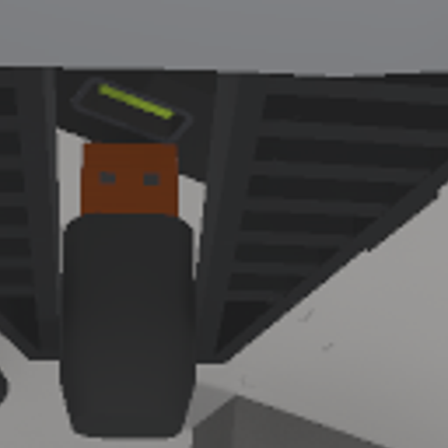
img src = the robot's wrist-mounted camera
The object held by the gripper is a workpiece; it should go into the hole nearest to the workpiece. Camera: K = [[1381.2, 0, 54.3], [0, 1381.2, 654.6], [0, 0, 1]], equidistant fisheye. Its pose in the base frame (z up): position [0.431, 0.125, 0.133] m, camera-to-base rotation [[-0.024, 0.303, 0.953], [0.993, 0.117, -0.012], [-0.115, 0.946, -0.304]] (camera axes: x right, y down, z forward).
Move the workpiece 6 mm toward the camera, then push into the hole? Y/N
No. Swing the workpiece's rear end 5° left and 3° toward the camera, pivoting on its tip. Turn it 25° clockwise, as seen from its rear end. Then make that move, and push it straight in.
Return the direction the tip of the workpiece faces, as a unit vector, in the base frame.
[-0.06, -0.09, -0.99]
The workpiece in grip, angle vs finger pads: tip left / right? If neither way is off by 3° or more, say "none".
none
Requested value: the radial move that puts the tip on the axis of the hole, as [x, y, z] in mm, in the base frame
[-5.5, -0.2, 0.0]
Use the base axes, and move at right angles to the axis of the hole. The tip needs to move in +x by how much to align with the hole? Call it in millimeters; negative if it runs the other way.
-6
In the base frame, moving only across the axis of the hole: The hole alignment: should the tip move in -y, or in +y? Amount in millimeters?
0 mm
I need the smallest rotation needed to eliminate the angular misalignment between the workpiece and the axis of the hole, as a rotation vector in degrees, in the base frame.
[5, -3, 0]
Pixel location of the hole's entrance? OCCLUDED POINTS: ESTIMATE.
(132, 110)
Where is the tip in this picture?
(129, 152)
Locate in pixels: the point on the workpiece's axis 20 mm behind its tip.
(128, 286)
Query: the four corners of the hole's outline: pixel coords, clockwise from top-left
(94, 81), (187, 117), (168, 139), (77, 105)
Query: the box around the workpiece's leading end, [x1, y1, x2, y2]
[81, 141, 177, 163]
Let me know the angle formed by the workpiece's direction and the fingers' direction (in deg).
90
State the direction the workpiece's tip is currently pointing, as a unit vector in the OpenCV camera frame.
[0.03, -0.97, 0.25]
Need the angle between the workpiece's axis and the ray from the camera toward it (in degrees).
55
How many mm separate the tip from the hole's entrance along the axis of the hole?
2 mm
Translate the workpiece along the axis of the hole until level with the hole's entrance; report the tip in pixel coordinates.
(131, 138)
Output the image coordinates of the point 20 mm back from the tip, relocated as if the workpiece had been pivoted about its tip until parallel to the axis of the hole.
(114, 280)
